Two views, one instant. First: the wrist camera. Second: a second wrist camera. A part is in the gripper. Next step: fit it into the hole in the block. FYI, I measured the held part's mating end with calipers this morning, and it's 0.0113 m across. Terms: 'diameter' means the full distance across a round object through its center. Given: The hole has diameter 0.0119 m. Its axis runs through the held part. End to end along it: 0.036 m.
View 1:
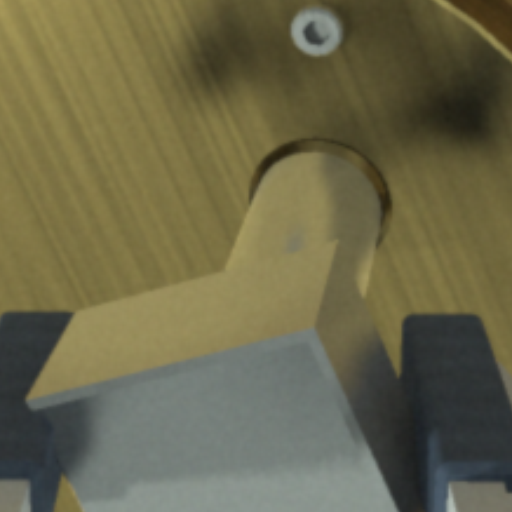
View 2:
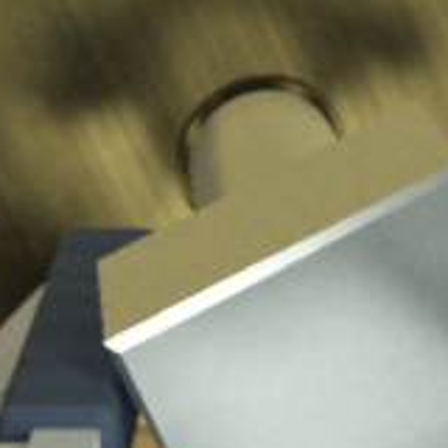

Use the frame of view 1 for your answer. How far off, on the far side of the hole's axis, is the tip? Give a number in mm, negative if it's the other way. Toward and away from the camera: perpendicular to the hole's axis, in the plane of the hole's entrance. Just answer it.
-0.1
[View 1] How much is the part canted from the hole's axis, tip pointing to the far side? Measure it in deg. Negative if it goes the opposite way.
0
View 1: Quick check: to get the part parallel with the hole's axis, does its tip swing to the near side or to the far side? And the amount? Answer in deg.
0°
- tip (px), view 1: [317, 209]
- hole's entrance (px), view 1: [319, 203]
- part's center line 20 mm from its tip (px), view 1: [275, 346]
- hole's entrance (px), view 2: [262, 157]
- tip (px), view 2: [264, 164]
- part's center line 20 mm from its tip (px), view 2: [310, 280]
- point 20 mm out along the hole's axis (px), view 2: [306, 271]
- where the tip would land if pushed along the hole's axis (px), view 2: [262, 158]
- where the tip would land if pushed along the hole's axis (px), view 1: [319, 202]
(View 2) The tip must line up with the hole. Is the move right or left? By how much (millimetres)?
0.0 mm
